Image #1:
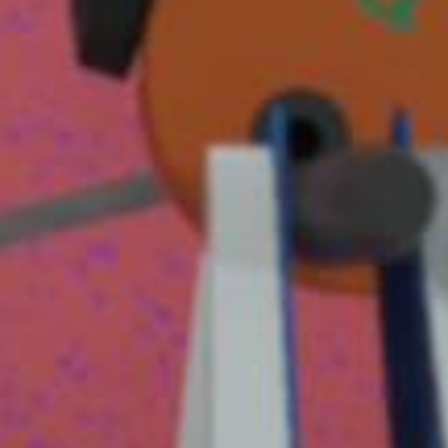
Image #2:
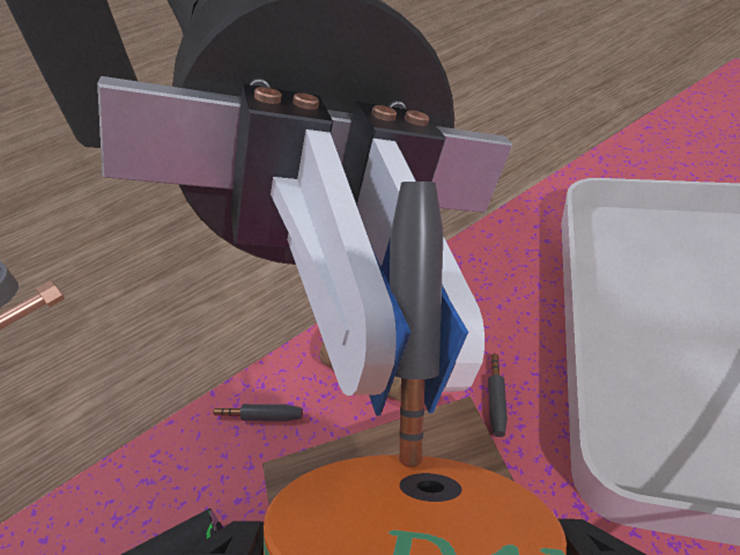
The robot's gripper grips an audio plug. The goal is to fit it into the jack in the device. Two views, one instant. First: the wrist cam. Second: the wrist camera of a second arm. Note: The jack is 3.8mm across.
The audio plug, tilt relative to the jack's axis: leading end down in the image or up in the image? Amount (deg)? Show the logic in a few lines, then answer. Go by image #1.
Leading end at x=299, y=225
30 mm back along its center line: x=361, y=206
If it were straight, that would be at x=354, y=221
The difference has a component of 15.3 px up in the image
At about 15.65 px/mm, that's 15.3 / 15.65 = 1.0 mm
Its back end leans asin(1.0 / 30) = 2° that way, so its leading end points down in the image
Answer: Down, 2°

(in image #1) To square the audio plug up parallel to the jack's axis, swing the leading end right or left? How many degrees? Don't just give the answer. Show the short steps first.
Leading end at x=299, y=225
30 mm back along its center line: x=361, y=206
If it were straight, that would be at x=354, y=221
The difference has a component of 7.2 px right
At about 15.57 px/mm, that's 7.2 / 15.57 = 0.5 mm
Its back end leans asin(0.5 / 30) = 1° that way, so its leading end points left
Answer: Right, 1°

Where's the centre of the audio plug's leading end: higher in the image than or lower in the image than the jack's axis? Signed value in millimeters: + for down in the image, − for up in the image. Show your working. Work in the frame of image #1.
Leading end at x=299, y=225, jack at x=300, y=139
Gap along the axis ≈ 0.4 mm
Pushed straight in, it lands at x=298, y=225
Its miss has a component of 85.7 px down in the image
Scale that way ≈ 12.25 px/mm
Offset = 85.7 / 12.25 = 7.0 mm
Answer: 7.0

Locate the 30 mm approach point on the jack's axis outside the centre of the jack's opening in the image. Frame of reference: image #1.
x=354, y=113

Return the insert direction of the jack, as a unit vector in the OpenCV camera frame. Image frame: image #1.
[-0.03, 0.07, 1.00]

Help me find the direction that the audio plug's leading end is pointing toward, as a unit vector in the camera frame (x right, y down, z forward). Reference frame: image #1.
[-0.04, 0.10, 0.99]

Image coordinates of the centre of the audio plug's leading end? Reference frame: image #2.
x=410, y=463

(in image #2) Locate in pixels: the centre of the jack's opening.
x=430, y=486

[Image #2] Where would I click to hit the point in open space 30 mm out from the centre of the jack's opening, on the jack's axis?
x=437, y=268

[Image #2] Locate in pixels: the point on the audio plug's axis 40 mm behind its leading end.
x=418, y=193

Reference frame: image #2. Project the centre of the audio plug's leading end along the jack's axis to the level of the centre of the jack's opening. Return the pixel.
x=410, y=466
